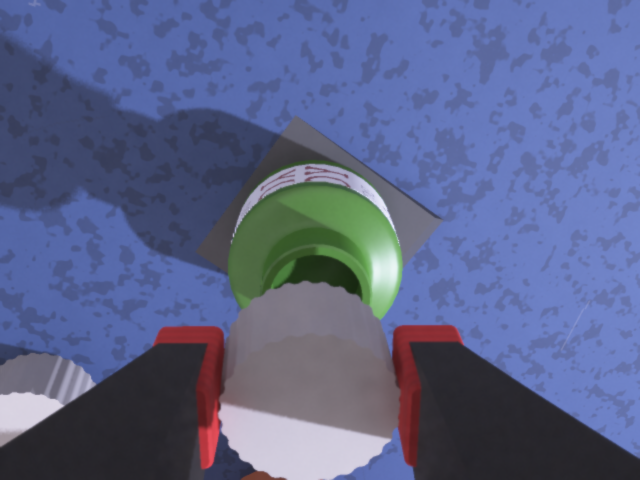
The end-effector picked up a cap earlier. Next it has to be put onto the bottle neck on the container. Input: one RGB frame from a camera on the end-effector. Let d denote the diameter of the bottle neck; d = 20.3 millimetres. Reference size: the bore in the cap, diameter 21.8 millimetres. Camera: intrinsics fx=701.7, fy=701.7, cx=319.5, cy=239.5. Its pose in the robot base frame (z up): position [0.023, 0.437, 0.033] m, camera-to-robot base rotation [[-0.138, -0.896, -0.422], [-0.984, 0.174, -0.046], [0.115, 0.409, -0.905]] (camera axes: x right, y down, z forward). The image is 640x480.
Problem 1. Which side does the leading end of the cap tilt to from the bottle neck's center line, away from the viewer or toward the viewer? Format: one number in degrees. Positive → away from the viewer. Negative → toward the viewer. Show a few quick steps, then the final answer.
If it were straight, the cap would be seen about 29° from end-on
It's seen about 34° from end-on
Its rear end leans 34 - 29 = 5° away from the viewer, so its leading end points toward the viewer
Final answer: -5

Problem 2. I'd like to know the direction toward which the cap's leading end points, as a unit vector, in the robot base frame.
[0.00, -0.05, -1.00]

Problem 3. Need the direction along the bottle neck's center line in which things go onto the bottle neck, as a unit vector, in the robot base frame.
[-0.09, -0.09, -0.99]

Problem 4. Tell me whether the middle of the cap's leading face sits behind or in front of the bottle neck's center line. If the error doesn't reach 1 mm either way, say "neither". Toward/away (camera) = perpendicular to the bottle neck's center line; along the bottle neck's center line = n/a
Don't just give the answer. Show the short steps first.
Leading end at [306, 352], bottle neck at [316, 297]
Gap along the axis ≈ 12.5 mm
Pushed straight on, it lands at [306, 318]
Its miss has a component of 20.7 px away from the viewer
Scale that way ≈ 5.03 px/mm
Offset = 20.7 / 5.03 = 4.1 mm
Final answer: behind

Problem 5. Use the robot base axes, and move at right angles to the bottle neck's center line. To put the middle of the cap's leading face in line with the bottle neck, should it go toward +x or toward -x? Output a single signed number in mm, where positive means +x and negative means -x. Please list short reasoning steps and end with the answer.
Move to the right ≈ 1.8 mm, along [-0.13, -0.99, 0.10]
Move away from the viewer ≈ -4.1 mm, along [-0.99, 0.14, 0.07]
x: 1.8 × -0.13 + -4.1 × -0.99 = 3.8 mm
Final answer: +3.8

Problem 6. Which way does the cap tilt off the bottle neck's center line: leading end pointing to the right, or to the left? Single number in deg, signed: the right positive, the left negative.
-3

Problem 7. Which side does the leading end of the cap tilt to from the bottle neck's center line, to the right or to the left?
left

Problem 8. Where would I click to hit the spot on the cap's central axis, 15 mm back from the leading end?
[310, 410]

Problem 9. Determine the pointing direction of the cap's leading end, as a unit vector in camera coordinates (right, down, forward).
[-0.06, -0.42, 0.91]
